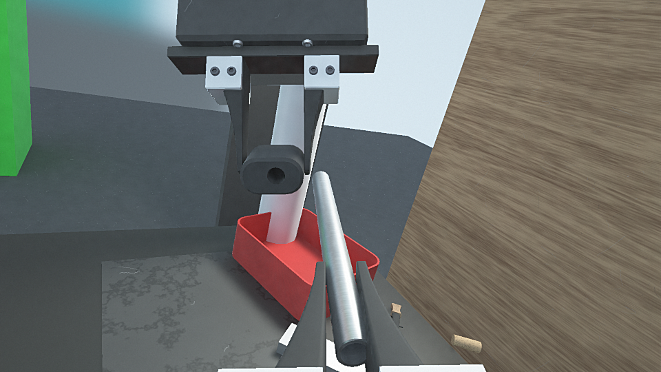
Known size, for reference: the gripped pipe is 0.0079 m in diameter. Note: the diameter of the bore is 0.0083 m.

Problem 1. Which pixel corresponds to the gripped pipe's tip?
(320, 179)

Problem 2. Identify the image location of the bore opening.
(276, 176)

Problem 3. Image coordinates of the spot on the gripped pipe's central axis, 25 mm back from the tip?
(325, 202)

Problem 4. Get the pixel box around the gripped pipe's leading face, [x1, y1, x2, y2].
[311, 171, 329, 187]

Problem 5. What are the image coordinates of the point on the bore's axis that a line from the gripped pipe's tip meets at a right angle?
(275, 178)

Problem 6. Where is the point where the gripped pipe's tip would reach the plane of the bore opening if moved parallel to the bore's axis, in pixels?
(320, 177)

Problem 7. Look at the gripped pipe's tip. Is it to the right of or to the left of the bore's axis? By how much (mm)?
20.3 mm right

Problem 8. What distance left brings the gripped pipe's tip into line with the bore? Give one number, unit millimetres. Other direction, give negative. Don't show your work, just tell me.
20.3

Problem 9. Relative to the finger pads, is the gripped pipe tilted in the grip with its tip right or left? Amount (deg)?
5 degrees left

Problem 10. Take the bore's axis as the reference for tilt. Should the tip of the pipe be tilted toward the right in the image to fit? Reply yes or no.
yes

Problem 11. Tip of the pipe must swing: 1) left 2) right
2
